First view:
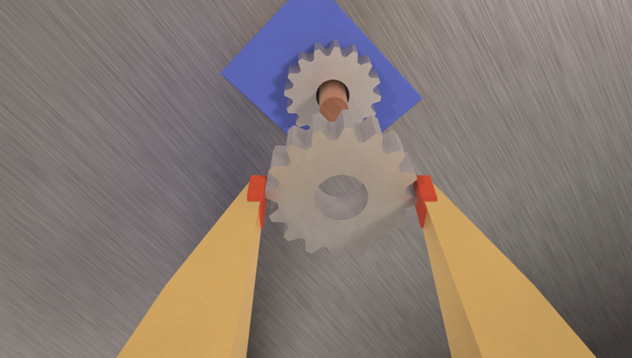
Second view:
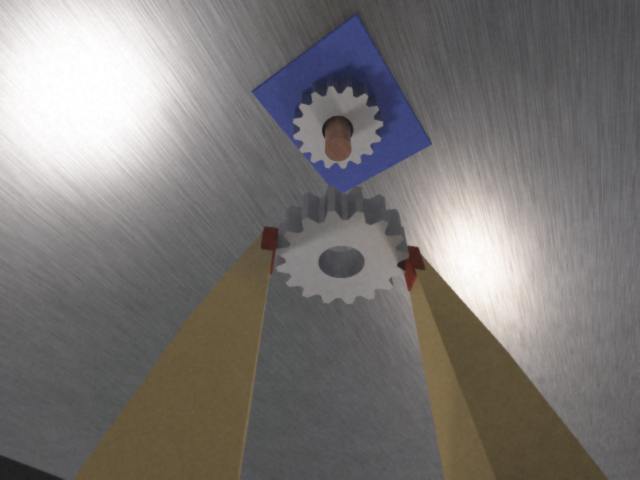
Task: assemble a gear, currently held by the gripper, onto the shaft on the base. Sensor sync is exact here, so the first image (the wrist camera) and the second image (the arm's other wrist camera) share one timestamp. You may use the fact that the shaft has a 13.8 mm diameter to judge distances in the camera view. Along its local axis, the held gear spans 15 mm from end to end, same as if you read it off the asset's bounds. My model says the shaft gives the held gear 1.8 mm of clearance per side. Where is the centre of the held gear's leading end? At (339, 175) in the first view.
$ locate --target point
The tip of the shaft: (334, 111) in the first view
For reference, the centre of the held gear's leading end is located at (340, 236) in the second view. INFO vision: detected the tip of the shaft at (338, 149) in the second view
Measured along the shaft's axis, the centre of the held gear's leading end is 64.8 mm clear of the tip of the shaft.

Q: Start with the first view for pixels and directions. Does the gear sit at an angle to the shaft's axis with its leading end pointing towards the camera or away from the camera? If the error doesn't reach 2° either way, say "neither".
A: neither
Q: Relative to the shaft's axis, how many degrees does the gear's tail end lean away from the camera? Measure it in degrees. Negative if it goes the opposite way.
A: 0
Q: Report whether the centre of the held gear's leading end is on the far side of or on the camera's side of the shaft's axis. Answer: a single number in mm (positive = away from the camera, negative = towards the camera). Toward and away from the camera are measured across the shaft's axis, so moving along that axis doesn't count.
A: -1
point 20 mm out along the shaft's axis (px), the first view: (335, 128)
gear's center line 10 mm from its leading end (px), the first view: (340, 190)
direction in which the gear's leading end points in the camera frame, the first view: [0.00, -0.50, 0.87]
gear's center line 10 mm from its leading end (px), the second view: (341, 253)
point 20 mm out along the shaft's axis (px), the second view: (338, 171)
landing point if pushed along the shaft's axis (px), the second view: (338, 152)
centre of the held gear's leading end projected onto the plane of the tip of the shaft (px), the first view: (333, 108)
